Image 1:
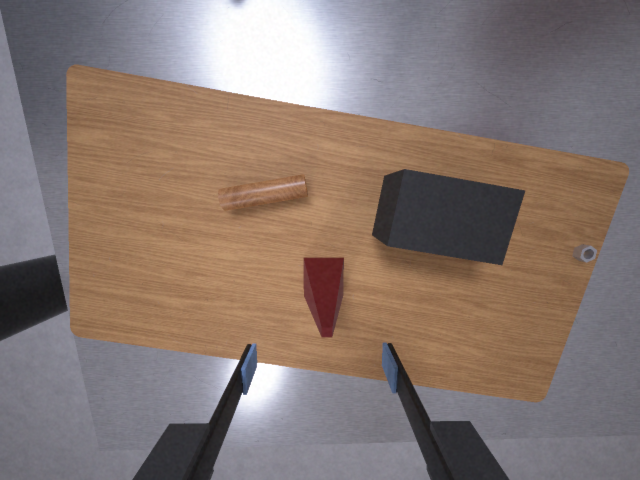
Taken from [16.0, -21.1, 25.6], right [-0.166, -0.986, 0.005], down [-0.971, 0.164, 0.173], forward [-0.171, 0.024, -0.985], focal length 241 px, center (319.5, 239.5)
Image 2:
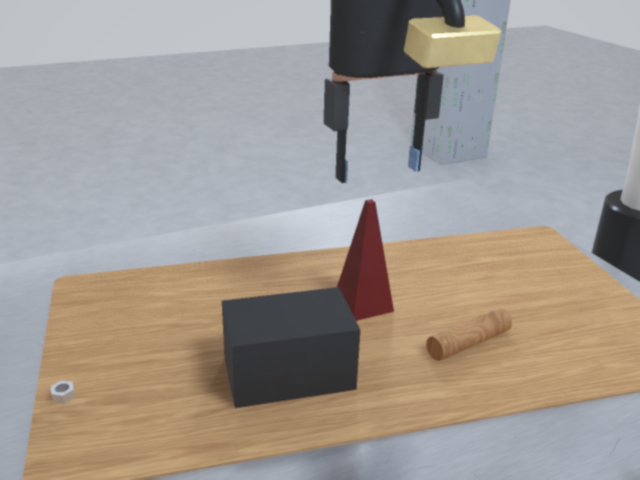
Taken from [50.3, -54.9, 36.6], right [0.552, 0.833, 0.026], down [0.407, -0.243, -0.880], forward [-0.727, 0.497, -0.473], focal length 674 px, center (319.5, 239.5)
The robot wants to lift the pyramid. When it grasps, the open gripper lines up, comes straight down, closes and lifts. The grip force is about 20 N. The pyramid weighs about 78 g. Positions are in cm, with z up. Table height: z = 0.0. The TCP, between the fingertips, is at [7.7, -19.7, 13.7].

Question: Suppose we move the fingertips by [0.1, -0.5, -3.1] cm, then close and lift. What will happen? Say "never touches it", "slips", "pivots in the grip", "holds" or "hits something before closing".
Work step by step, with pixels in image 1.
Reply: Open fingertips: [275, 322] and [376, 322]
Their height above the table: 10.6 cm
Way in: clear.
The fingers overlap it by 0.6 cm from their tips.
Width at the pads: 0.8 cm
Once gripped, the pads press on it about 10° from head-on.
Weight: about 78 g
Center of mass: [324, 287], 0.1 cm horizontally from the middle of where it's gripped
The pads can hold that.
Answer: holds

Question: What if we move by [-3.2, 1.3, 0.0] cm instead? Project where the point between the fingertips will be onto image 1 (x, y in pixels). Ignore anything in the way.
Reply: [306, 407]

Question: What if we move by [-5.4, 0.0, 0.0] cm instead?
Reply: [335, 436]

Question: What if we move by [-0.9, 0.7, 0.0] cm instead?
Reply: [309, 370]

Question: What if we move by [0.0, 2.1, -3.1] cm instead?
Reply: [288, 329]

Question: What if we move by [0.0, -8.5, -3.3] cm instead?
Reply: [444, 302]

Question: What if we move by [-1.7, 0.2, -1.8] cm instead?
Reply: [320, 361]

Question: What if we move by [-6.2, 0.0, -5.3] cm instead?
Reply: [332, 380]

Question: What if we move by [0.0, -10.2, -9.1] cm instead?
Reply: [430, 272]
